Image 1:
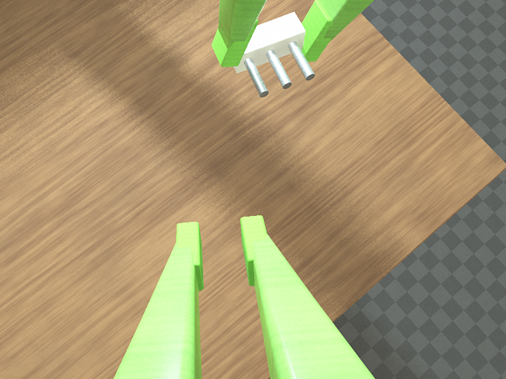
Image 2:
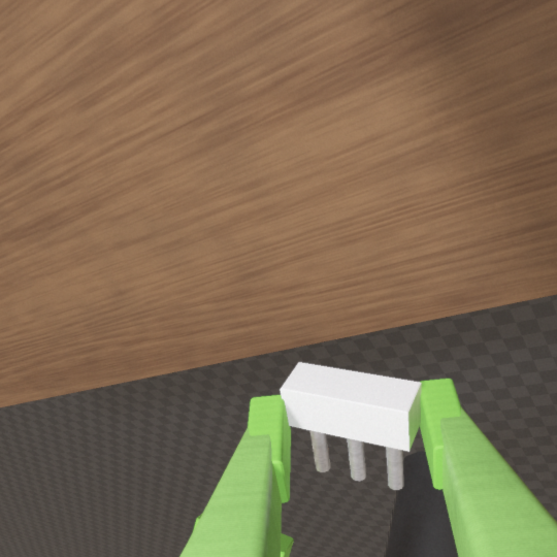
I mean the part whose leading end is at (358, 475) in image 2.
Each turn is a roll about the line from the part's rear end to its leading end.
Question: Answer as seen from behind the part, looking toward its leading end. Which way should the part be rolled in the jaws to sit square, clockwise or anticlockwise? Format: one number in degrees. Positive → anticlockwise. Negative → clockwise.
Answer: 24
